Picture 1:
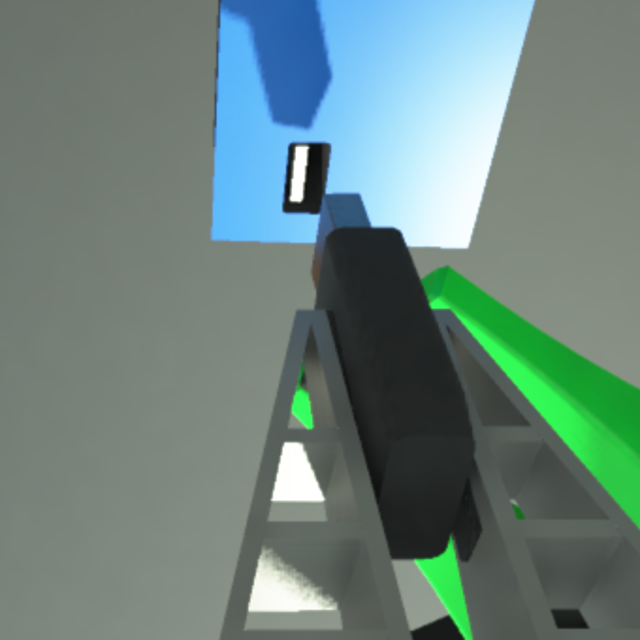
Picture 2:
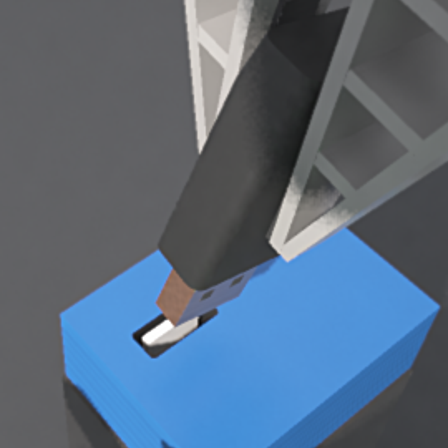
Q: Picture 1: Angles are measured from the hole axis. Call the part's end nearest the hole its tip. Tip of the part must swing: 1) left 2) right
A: 2

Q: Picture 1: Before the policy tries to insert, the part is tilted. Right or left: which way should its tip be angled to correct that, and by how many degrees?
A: Right, 9 degrees

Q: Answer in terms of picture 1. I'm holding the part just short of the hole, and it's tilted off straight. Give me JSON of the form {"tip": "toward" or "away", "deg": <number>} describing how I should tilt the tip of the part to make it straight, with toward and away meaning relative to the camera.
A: {"tip": "toward", "deg": 12}

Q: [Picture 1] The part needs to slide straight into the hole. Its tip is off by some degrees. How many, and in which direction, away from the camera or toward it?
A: 12 degrees, away from the camera.

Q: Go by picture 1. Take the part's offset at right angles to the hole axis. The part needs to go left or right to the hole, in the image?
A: Left

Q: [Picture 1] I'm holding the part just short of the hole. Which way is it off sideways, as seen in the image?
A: Right.

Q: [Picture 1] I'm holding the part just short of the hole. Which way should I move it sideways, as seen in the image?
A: Left.

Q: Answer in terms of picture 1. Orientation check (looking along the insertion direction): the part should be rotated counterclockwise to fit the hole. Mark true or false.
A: True

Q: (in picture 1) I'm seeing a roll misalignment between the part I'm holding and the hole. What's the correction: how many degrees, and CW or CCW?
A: 3° CCW
